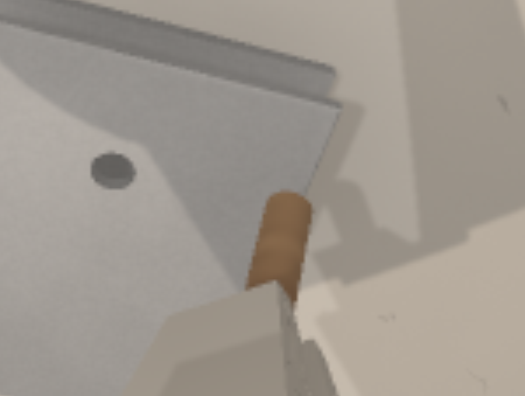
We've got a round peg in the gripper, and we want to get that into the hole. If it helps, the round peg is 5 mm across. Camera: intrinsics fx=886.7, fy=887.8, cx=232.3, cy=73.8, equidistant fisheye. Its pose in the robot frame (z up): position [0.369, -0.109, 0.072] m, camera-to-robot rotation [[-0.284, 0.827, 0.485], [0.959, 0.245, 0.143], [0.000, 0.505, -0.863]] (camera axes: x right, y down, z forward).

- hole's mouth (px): (112, 171)
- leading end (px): (288, 209)
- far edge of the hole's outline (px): (113, 189)
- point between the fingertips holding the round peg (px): (248, 337)
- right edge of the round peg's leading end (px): (312, 213)
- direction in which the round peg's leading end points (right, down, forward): [0.19, -0.53, 0.83]
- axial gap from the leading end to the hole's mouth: 9 mm
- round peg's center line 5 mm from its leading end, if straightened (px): (291, 241)
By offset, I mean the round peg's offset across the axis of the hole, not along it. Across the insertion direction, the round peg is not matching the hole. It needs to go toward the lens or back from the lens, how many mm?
Back from the lens, 3 mm.
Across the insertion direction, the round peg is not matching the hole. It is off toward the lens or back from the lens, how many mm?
Toward the lens, 3 mm.
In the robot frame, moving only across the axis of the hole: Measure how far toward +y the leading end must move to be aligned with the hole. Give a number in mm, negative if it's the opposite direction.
-18
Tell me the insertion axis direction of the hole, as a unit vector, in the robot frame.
[0.00, 0.00, -1.00]
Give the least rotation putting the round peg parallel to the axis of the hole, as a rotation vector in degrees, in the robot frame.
[-10, -5, 0]
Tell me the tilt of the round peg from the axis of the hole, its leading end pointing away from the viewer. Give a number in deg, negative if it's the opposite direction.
-3
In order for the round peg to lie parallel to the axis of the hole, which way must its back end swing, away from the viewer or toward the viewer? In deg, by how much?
toward, 3°
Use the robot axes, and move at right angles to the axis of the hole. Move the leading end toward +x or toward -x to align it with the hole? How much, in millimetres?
+x, 7 mm
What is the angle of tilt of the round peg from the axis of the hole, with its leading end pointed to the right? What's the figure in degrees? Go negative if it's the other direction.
11
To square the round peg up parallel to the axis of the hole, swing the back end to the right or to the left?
right
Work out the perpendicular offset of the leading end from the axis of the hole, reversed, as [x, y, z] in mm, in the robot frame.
[6.9, -18.3, 0.0]
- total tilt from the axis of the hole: 11°
